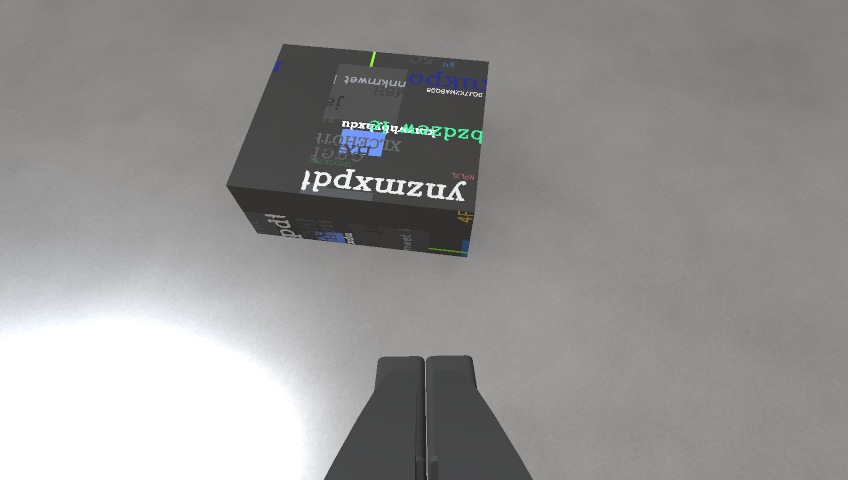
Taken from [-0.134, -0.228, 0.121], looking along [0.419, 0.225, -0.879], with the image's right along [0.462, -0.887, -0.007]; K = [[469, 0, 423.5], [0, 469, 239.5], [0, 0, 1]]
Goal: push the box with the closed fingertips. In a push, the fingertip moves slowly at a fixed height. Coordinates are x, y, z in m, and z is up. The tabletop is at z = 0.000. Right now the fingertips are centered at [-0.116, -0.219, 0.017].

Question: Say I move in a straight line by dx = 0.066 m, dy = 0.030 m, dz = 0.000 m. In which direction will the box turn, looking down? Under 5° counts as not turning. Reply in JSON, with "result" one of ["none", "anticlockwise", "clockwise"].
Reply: {"result": "anticlockwise"}

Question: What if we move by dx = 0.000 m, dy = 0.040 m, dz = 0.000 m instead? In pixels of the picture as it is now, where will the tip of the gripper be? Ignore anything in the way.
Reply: [275, 306]

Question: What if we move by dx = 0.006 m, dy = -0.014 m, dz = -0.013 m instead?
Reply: [489, 403]

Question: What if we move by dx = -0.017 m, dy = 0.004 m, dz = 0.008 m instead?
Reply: [365, 454]

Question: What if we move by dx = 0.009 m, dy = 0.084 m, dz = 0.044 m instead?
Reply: [35, 72]
